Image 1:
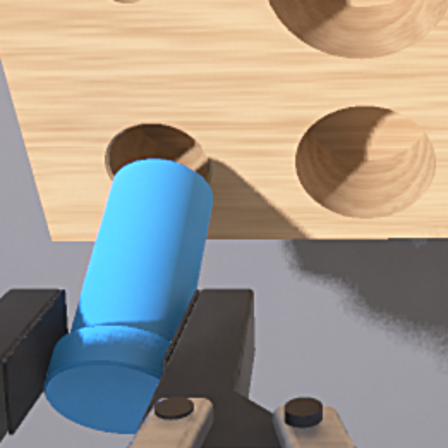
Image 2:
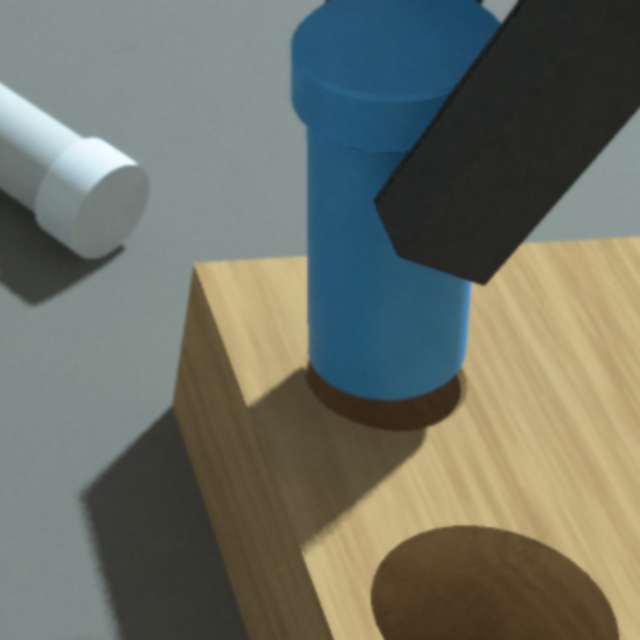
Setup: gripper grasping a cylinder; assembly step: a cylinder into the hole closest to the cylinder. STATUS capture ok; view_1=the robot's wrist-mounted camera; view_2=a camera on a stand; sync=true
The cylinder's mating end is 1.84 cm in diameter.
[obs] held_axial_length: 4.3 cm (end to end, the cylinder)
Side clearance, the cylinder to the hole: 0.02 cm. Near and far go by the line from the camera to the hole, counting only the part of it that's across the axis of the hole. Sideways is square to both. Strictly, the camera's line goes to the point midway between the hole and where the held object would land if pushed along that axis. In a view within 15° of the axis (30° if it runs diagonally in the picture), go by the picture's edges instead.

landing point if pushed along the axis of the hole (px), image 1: (168, 172)
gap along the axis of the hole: 4.7 mm
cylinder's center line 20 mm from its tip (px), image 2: (390, 221)
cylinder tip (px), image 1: (164, 188)
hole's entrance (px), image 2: (384, 375)

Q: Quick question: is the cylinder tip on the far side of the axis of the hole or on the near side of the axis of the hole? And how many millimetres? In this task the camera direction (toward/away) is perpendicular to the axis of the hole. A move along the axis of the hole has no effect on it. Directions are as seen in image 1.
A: 0.6 mm to the far side

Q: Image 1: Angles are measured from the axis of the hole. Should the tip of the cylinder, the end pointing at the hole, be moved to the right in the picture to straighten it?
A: Yes

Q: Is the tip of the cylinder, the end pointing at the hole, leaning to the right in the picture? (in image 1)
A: No
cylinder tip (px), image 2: (386, 355)
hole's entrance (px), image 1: (158, 166)
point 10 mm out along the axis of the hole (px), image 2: (401, 311)
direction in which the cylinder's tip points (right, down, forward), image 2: [0.12, 0.70, 0.71]
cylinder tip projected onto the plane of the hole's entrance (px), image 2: (378, 385)
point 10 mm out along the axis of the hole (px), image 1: (147, 200)

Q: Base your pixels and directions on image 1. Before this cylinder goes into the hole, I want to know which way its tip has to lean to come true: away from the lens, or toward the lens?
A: Away from the lens
